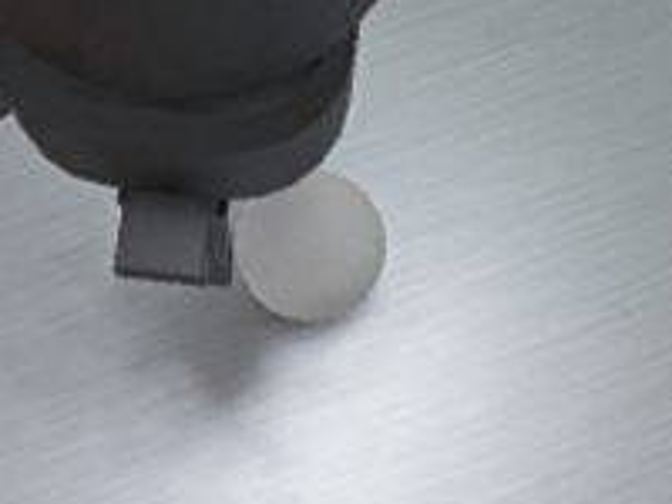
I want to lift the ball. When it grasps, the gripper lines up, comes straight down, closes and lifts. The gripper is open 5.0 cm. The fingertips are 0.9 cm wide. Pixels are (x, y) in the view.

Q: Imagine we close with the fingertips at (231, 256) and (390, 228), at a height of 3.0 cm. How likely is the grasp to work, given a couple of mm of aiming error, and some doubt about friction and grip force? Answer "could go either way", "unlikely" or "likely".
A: could go either way
